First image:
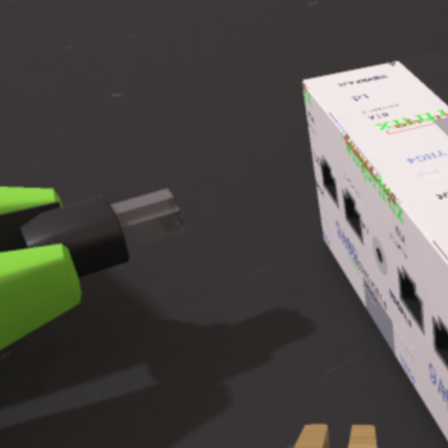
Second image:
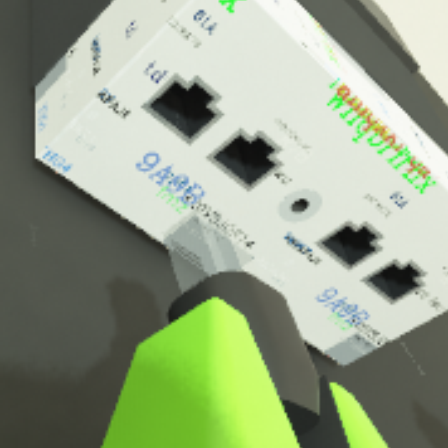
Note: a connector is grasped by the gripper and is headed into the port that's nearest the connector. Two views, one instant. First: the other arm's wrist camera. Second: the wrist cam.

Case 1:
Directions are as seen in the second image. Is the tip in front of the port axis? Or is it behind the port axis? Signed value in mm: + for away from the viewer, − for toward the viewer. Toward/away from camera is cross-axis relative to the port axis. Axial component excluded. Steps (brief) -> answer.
The second image: tip at (200, 234), port at (183, 110)
The first image: tip at (175, 210), port at (329, 182)
Let g be the gap along the axis, d the offset away from the second image's camera, and s the offset to the right in the second image
s ≈ -1.9 mm
In the second image it looks 19.6 mm out along the axis: 0.56 g + 0.83 d + 0.01 s = 19.6
In the first image it looks 40.3 mm out along the axis: 0.98 g - 0.1 d - 0.19 s = 40.3
Solving: g = 40.4 mm, d = -3.6 mm
So: -3.6
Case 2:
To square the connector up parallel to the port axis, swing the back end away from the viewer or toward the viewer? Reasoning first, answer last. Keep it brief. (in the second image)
If it were straight, the connector would be seen about 43° from end-on
It's seen about 50° from end-on
Its back end leans 50 - 43 = 7° away from the viewer, so its tip points toward the viewer
So: toward
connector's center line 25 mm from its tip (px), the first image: (76, 240)
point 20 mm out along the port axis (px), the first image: (257, 200)
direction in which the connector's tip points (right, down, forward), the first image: [0.84, -0.32, 0.44]
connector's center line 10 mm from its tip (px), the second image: (216, 281)
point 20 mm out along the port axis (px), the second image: (197, 171)
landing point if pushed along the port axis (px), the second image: (170, 97)
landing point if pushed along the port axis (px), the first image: (324, 174)
